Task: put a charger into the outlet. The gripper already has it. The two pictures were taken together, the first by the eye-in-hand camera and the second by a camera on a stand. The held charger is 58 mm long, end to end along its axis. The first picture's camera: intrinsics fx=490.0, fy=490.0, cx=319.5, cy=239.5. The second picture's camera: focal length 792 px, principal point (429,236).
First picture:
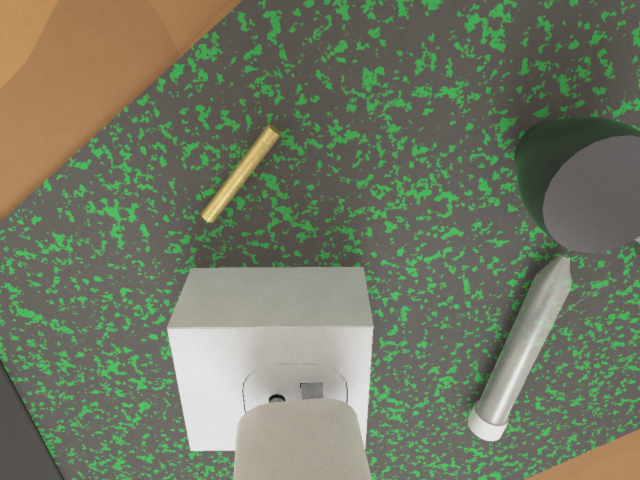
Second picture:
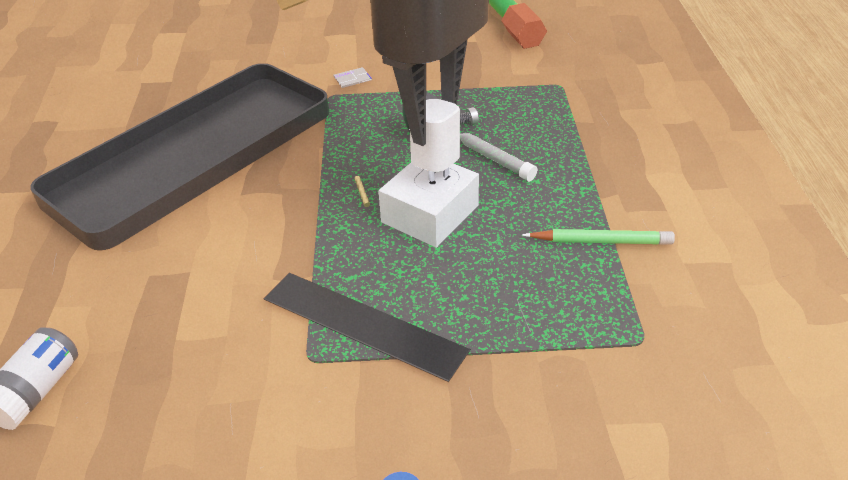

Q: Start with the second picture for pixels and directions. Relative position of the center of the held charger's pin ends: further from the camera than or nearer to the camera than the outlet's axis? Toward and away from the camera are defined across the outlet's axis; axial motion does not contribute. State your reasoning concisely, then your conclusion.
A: The second picture: tip at (435,176), outlet at (436,178)
The first picture: tip at (295,401), outlet at (295,400)
Let g be the gap along the axis, d the offset away from the second picture's camera, and s the offset to the right in the second picture
s ≈ -0.8 mm
In the second picture it looks 1.4 mm out along the axis: 0.79 g + 0.62 d = 1.4
In the first picture it looks 0.3 mm out along the axis: 0.73 g - 0.42 d + 0.53 s = 0.3
Solving: g = 1.3 mm, d = 0.6 mm
Final answer: further
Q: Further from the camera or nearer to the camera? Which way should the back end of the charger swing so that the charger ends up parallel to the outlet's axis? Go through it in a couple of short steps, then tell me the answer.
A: Tip at (435,176)
50 mm back along its center line: (434,119)
If it were straight, that would be at (434,123)
The difference has a component of 4.3 px further from the camera
At about 0.77 px/mm, that's 4.3 / 0.77 = 5.6 mm
Its back end leans asin(5.6 / 50) = 6° that way, so its tip points nearer to the camera
Final answer: nearer
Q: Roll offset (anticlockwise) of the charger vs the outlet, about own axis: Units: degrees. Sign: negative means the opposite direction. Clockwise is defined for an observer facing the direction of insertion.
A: +1
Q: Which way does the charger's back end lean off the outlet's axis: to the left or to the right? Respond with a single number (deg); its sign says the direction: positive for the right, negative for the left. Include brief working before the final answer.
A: Tip at (435,176)
50 mm back along its center line: (434,119)
If it were straight, that would be at (434,123)
The difference has a component of 0.2 px to the left
At about 1.35 px/mm, that's 0.2 / 1.35 = 0.1 mm
Its back end leans asin(0.1 / 50) = 0° that way
Final answer: 0
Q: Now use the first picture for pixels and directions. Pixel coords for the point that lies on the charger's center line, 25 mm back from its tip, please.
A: (300,467)
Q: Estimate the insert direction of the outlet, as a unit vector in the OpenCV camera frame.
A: [-0.01, -0.48, 0.88]
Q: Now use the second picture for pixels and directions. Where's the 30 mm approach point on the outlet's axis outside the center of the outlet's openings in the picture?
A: (436,147)
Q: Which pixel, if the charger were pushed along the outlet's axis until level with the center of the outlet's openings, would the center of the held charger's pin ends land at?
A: (435,178)
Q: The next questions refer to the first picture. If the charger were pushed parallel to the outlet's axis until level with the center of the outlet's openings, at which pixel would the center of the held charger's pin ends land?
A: (295,397)
